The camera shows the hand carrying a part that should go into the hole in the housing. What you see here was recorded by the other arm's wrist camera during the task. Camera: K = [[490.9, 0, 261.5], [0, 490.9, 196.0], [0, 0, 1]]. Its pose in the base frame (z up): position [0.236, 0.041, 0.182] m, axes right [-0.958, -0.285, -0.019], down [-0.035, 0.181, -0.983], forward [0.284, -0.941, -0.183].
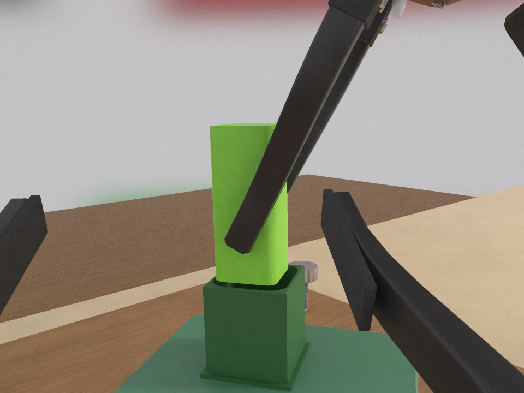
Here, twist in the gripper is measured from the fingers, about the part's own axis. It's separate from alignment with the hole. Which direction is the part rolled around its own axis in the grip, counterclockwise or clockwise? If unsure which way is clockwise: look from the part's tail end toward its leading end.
clockwise
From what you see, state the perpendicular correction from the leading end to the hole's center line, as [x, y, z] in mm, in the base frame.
[-0.6, -2.4, 0.0]
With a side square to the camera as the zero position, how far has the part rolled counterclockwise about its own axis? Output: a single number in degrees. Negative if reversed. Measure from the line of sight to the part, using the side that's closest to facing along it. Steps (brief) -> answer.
Across its leading end, its midline runs from (224, 270) to (283, 275)
Square to the camera, that would run from (222, 274) to (283, 272)
So it's rolled about 18° clockwise
Answer: -18
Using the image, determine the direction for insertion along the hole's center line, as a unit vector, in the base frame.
[0.00, 0.00, -1.00]
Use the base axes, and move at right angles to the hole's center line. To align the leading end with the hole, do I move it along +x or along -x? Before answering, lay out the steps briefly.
Move right ≈ 1.3 mm, along [-0.95, -0.31, 0.00]
Move to the far side ≈ 2.1 mm, along [0.31, -0.95, 0.00]
x: 1.3 × -0.95 + 2.1 × 0.31 = -0.6 mm
Answer: -x
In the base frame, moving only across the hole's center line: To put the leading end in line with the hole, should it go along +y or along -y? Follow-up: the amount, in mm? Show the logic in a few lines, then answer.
Move right ≈ 1.3 mm, along [-0.95, -0.31, 0.00]
Move to the far side ≈ 2.1 mm, along [0.31, -0.95, 0.00]
y: 1.3 × -0.31 + 2.1 × -0.95 = -2.4 mm
Answer: -y, 2.4 mm
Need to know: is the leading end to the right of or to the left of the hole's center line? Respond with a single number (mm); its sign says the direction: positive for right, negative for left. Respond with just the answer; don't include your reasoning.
-1.3
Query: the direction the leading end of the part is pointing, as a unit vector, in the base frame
[-0.01, 0.00, -1.00]
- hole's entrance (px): (256, 275)
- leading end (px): (253, 273)
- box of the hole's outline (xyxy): [207, 261, 301, 292]
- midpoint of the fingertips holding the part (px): (247, 237)
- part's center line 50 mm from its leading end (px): (249, 147)
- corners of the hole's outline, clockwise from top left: (207, 285), (234, 261), (301, 266), (283, 292)
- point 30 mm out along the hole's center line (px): (255, 202)
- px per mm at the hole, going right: 2.5
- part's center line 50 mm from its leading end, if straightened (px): (250, 147)
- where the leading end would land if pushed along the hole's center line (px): (253, 277)
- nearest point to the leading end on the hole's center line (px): (256, 271)
